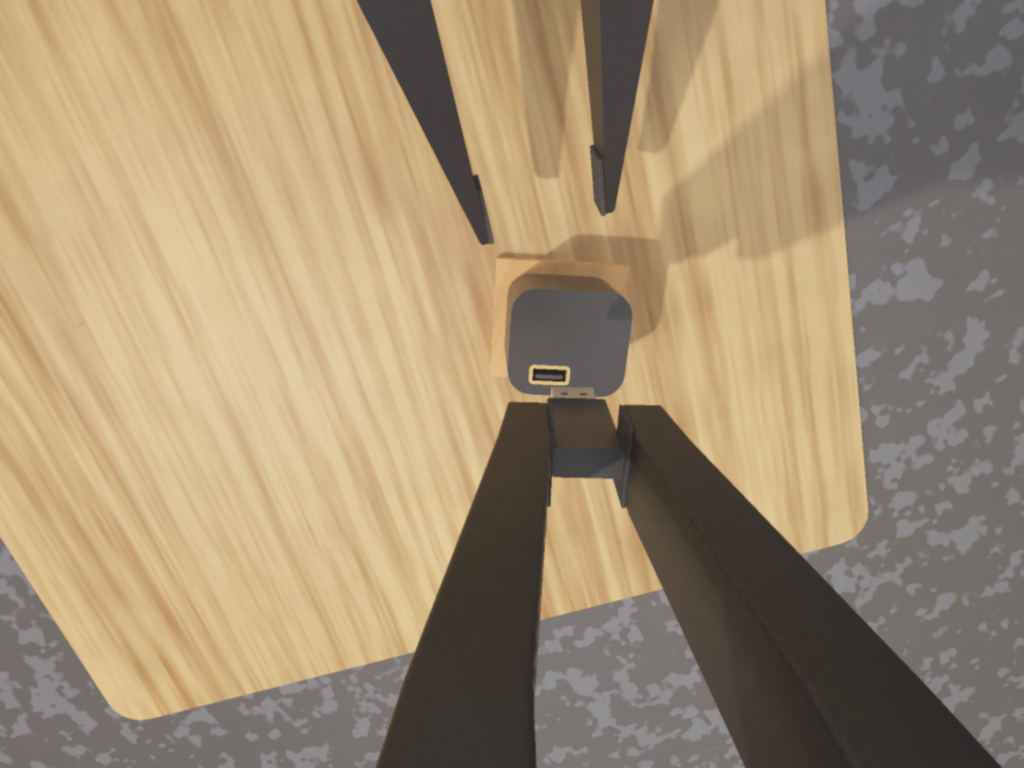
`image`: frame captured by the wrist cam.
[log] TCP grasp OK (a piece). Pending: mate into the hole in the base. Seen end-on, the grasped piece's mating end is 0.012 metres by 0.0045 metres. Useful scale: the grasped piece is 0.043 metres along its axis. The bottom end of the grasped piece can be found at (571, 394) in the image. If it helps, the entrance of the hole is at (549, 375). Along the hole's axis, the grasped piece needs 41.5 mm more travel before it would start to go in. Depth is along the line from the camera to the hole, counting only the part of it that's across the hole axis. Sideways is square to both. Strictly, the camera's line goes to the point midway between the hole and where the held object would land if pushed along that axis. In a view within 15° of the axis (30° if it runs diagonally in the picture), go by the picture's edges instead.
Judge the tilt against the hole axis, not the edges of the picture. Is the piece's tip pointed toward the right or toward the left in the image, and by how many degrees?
Toward the right, 3°
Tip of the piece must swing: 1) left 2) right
1
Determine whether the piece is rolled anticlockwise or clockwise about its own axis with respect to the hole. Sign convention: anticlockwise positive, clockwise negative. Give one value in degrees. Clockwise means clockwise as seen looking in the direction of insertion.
2
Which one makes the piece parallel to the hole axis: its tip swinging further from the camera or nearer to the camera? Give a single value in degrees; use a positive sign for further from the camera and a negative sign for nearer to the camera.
1
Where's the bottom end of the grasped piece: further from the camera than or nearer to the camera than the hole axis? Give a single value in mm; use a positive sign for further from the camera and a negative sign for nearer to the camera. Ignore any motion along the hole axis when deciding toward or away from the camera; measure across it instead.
-6.4
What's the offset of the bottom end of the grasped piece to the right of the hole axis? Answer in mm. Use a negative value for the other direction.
4.6
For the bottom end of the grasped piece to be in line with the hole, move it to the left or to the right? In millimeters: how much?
4.6 mm left
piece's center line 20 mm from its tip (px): (578, 422)
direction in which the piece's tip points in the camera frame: [0.00, -0.36, 0.93]
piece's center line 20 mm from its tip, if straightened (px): (582, 420)
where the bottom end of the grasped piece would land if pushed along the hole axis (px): (555, 354)
